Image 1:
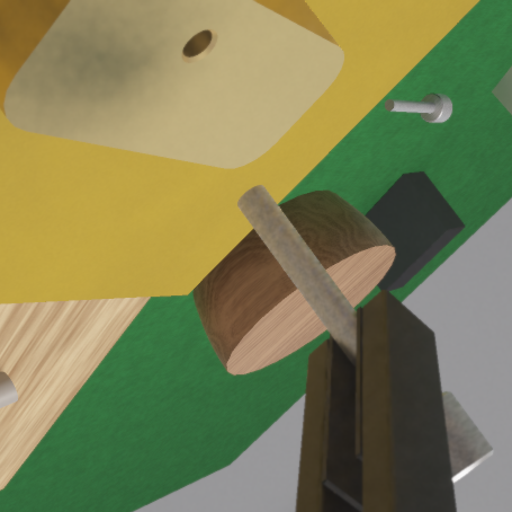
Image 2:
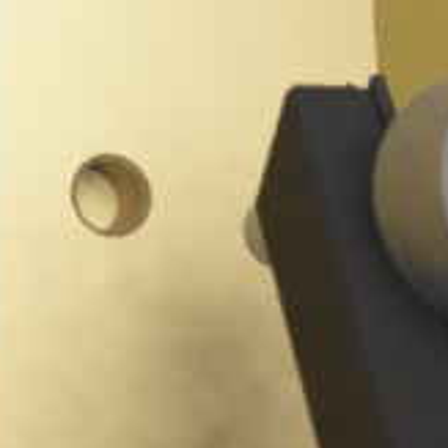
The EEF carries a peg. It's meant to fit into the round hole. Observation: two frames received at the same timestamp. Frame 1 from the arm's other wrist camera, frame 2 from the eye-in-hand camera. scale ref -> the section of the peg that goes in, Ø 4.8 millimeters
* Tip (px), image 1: [250, 196]
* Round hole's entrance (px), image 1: [199, 46]
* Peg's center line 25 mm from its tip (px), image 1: [349, 331]
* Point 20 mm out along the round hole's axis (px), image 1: [275, 148]
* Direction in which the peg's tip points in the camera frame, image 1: [-0.58, -0.81, 0.12]
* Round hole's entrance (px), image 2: [111, 195]
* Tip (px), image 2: [278, 232]
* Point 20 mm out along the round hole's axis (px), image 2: [170, 180]
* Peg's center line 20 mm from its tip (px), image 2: [372, 220]
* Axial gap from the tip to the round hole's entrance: 23.8 mm
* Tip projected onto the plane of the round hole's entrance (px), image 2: [192, 244]
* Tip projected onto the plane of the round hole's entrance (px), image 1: [160, 73]
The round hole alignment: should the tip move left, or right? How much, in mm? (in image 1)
7.0 mm right
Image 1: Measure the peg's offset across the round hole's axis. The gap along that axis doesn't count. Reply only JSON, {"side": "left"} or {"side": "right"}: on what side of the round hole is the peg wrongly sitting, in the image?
{"side": "left"}
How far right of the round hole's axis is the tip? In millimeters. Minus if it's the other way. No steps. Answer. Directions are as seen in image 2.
+6.1
